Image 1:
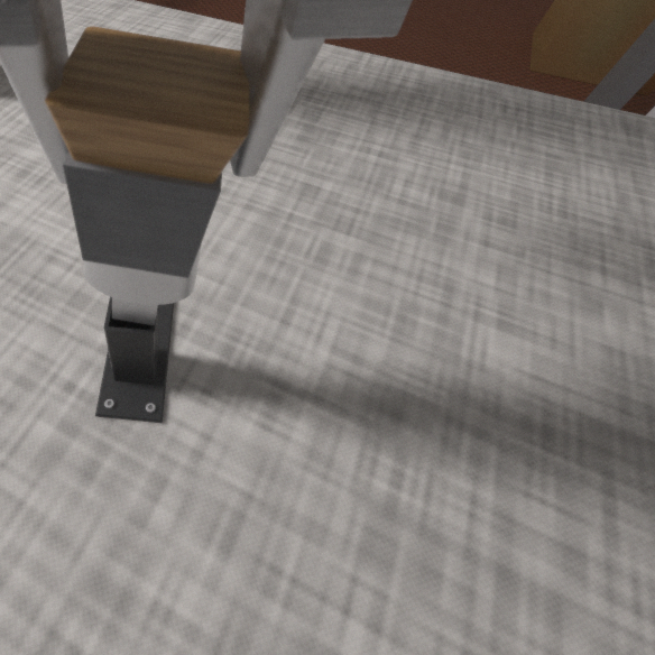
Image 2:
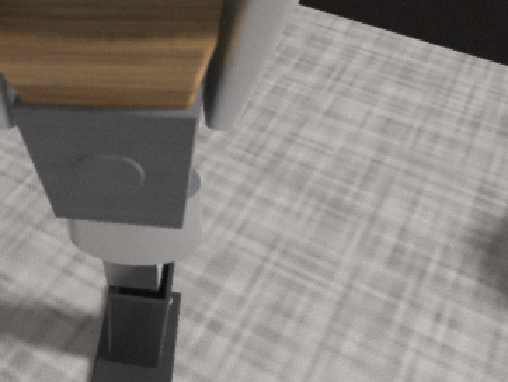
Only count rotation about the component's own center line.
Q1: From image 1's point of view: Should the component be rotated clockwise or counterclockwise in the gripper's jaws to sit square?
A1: Counterclockwise

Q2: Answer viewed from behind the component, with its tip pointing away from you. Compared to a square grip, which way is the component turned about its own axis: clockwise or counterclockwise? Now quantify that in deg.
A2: 11° clockwise

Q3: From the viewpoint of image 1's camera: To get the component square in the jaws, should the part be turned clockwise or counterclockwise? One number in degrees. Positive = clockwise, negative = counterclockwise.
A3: -11

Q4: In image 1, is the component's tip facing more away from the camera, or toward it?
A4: Away
